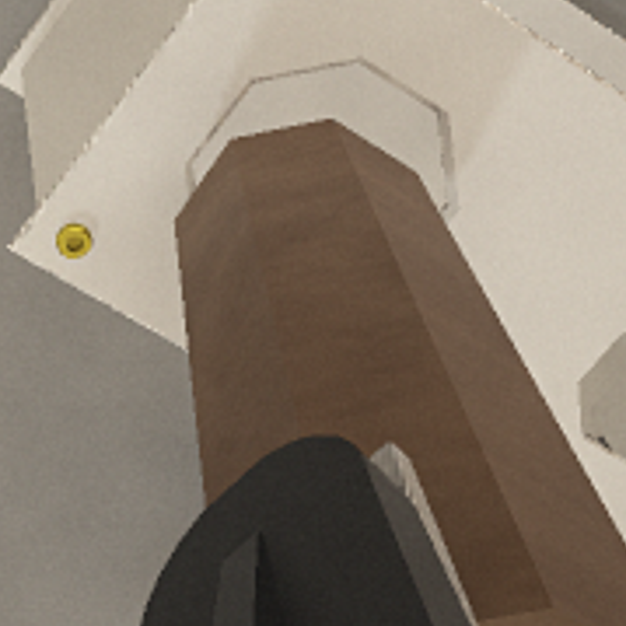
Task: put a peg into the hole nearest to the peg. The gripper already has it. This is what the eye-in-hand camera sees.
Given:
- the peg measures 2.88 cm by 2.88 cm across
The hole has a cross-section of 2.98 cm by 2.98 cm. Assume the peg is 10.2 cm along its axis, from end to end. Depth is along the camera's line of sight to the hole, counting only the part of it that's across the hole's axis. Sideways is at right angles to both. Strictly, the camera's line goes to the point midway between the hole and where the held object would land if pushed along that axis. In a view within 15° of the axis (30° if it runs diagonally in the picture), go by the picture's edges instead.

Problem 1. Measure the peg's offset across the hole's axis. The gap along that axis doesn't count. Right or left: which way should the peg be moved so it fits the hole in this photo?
right

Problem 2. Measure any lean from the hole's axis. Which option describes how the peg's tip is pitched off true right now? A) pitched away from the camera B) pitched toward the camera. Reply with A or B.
A

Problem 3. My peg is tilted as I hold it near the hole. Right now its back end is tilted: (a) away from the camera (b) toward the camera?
b

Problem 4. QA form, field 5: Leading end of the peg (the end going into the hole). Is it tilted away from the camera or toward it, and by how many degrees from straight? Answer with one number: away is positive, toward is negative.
10°

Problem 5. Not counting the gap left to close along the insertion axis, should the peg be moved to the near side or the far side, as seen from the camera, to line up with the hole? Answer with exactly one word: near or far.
near

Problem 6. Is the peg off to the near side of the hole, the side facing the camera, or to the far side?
far

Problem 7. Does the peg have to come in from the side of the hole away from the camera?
Yes
